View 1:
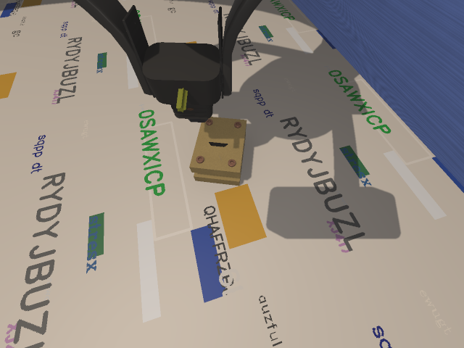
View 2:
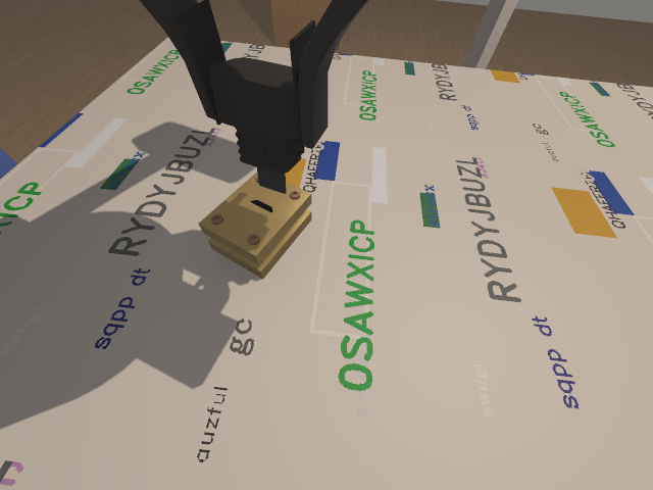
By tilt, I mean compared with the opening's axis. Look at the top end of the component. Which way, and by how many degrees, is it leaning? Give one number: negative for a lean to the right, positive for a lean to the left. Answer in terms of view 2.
-4°

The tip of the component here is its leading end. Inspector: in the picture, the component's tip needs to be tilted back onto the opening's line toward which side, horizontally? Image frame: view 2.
Right

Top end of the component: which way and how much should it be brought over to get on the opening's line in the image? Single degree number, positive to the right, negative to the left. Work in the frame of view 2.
-4°

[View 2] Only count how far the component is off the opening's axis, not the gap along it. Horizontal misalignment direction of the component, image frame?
right

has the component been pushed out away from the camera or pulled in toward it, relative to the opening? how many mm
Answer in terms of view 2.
pulled in toward the camera, 9 mm

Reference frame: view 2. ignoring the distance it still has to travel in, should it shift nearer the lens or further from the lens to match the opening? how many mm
further from the lens, 9 mm

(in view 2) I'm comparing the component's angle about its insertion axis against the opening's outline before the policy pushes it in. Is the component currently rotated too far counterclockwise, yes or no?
Yes.

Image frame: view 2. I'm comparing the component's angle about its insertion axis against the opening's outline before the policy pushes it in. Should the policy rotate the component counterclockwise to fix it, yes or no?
No.

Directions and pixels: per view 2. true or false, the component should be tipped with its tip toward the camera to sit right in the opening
false

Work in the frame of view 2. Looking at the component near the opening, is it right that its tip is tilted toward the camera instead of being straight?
Yes

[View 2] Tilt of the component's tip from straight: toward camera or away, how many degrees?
Toward, 8°
